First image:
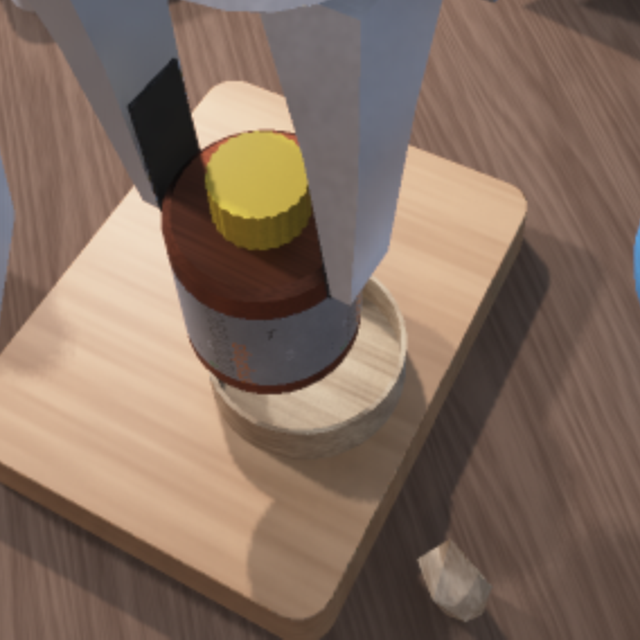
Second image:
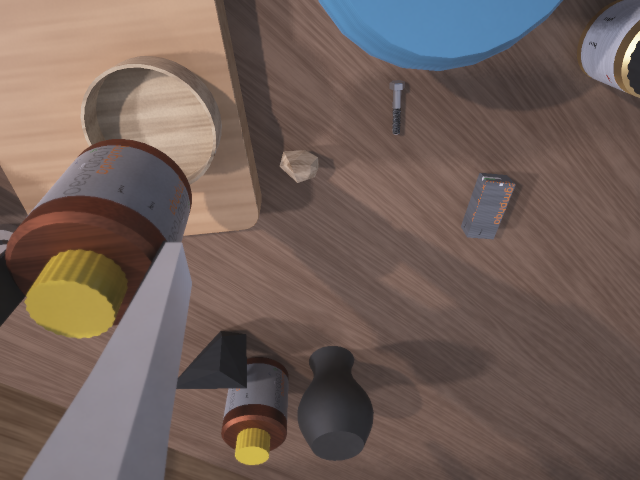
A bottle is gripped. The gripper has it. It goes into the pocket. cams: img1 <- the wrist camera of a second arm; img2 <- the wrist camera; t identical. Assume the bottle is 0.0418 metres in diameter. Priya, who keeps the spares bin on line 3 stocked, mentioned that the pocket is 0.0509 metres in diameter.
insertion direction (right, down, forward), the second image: [-0.04, -0.56, 0.83]
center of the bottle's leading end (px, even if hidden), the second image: (134, 190)
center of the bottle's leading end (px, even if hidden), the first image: (274, 315)
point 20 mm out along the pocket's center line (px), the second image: (133, 151)
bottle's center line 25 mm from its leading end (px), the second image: (114, 229)
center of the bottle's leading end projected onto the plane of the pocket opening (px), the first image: (281, 372)
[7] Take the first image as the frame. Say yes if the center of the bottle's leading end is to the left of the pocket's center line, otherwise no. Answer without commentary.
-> yes
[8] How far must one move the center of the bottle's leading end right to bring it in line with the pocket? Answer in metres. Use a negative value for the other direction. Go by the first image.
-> +0.007
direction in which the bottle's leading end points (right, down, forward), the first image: [0.00, 0.61, 0.79]
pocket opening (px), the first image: (305, 339)
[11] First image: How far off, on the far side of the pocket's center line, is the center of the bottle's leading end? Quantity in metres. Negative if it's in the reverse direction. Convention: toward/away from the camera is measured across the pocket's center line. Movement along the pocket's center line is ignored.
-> -0.009
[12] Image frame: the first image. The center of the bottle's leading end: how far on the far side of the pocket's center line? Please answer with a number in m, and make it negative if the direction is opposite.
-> -0.009
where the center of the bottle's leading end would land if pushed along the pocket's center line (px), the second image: (156, 159)
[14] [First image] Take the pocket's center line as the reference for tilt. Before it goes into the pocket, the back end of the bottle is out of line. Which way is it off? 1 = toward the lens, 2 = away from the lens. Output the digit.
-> 1
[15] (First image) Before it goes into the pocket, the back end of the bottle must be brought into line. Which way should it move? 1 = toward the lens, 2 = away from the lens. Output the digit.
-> 2
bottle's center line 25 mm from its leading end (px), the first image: (268, 264)
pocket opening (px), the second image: (149, 133)
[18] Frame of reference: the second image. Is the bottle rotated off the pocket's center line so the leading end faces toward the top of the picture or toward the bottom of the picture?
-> up
